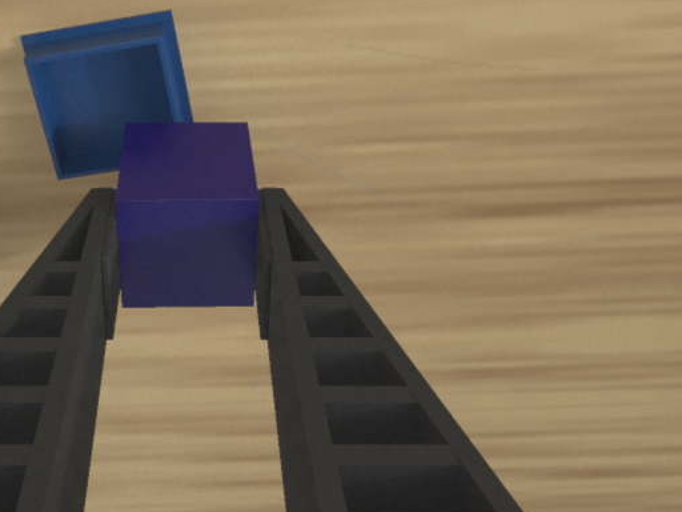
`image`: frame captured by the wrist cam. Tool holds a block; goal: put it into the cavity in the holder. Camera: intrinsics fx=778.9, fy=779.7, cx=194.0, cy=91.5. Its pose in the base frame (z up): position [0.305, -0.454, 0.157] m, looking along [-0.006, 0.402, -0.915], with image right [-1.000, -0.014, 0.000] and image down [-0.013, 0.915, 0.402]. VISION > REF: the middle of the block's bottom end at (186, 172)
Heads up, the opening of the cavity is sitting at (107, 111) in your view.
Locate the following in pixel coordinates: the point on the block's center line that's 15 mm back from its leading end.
(187, 215)
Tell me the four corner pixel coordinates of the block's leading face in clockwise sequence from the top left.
(125, 122), (247, 121), (243, 219), (129, 220)
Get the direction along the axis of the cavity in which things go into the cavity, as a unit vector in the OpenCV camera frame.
[0.00, -0.40, 0.92]
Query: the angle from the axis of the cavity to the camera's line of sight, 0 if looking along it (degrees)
26
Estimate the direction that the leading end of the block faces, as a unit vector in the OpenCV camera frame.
[-0.02, -0.47, 0.88]
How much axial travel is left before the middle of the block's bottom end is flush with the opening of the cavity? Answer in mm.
1.3 mm
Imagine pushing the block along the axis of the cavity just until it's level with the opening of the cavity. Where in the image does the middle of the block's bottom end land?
(186, 169)
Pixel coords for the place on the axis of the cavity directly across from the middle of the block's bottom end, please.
(107, 114)
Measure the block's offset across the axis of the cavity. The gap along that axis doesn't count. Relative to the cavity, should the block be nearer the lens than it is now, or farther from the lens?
Nearer
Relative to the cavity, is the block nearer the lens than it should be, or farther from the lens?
Farther
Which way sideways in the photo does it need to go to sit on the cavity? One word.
left
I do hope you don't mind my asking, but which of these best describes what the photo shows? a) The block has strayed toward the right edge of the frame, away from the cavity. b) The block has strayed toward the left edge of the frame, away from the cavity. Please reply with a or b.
a
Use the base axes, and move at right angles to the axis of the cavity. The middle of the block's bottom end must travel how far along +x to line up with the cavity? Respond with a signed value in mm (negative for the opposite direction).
+16.6
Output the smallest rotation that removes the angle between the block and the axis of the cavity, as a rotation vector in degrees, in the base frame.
[4, 1, 0]
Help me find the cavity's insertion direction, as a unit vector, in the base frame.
[0.00, 0.00, -1.00]
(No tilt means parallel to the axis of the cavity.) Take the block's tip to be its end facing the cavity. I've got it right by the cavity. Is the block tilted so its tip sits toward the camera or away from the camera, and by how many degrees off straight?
Tip toward the camera, 4°
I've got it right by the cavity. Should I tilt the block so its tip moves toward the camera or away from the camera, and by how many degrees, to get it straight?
Tip away from the camera, 4°
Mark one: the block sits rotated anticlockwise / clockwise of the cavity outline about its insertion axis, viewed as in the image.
clockwise
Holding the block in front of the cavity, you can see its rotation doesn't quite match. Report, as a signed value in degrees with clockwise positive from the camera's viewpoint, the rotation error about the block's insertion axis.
+10 degrees
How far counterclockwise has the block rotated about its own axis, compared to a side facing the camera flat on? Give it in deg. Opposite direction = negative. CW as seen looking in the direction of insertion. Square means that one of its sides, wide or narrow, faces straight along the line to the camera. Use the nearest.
0
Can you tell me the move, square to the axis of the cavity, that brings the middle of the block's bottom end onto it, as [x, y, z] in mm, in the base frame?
[16.6, -13.5, 0.0]
